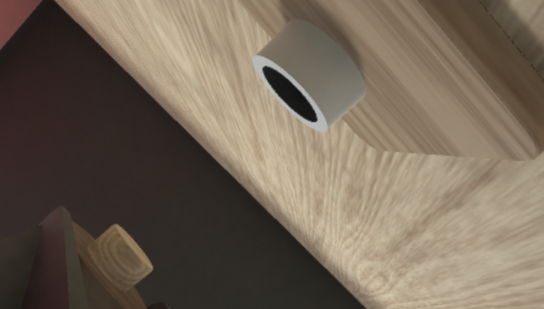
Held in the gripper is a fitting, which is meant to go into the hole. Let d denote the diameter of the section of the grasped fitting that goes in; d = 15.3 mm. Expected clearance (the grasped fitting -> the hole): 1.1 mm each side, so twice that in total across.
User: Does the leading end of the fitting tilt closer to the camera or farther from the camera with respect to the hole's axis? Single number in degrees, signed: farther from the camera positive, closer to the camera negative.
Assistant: 1
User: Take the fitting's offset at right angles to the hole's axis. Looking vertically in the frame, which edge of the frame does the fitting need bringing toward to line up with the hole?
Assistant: The top edge
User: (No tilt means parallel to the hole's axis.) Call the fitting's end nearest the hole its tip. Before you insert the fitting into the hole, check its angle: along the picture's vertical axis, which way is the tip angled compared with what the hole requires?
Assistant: Down
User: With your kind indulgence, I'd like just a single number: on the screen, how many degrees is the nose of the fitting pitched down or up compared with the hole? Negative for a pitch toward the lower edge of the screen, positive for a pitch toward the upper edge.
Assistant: -4°
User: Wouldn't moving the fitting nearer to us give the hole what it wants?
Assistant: Yes
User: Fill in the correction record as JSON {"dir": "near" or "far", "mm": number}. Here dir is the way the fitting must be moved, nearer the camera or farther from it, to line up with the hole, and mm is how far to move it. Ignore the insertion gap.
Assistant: {"dir": "near", "mm": 2}
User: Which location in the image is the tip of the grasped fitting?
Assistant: (134, 246)
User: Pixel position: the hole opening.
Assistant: (289, 94)
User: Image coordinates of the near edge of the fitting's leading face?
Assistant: (131, 248)
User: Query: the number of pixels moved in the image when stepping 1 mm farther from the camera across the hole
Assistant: 1.1
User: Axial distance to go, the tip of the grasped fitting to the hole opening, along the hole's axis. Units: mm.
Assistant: 50 mm
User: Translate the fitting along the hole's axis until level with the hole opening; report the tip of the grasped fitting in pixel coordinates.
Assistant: (290, 98)
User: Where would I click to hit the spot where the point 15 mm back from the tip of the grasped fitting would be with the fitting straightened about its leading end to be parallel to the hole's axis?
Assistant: (92, 285)
